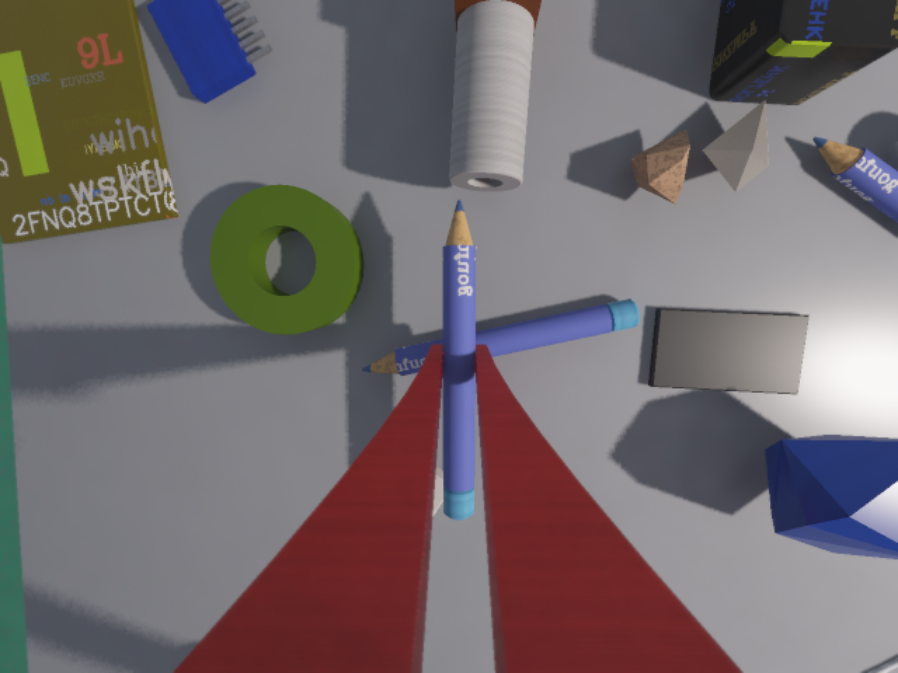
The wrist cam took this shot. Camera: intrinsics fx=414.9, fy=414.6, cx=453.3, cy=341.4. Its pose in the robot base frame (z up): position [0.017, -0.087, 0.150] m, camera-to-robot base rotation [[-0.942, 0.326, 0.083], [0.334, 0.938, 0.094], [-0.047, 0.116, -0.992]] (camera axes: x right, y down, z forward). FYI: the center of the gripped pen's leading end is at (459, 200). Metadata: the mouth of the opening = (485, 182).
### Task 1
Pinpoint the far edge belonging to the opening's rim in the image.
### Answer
(484, 187)

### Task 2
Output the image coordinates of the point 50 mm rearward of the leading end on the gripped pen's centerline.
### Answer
(459, 368)

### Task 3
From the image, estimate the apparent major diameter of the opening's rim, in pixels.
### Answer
35 px

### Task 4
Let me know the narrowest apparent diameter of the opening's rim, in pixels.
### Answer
9 px

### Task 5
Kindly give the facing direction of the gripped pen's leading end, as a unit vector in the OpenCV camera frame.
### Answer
[0.00, -0.99, -0.11]

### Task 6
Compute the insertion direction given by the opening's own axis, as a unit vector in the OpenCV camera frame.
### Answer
[0.06, -0.99, -0.12]

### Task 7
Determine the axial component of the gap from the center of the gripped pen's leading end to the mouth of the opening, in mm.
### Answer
6 mm

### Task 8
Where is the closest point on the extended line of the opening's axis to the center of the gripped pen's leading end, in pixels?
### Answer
(484, 203)

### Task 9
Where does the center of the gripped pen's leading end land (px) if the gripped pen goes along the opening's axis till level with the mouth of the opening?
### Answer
(460, 179)

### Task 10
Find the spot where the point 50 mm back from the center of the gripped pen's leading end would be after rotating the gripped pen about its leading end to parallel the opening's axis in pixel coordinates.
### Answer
(449, 368)

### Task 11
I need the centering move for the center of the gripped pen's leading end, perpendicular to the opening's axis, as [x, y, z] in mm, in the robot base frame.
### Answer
[-6.7, 2.8, -2.1]

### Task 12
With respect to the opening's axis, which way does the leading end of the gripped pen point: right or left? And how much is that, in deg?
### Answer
Left, 3°

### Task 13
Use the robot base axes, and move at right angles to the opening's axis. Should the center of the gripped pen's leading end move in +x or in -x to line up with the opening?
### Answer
-x

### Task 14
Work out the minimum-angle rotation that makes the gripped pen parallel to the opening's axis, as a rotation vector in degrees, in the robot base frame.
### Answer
[0, 0, -3]

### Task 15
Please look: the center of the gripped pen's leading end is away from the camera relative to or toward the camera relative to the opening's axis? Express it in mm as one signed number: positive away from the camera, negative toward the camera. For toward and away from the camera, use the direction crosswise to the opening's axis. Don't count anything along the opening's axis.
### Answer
-2
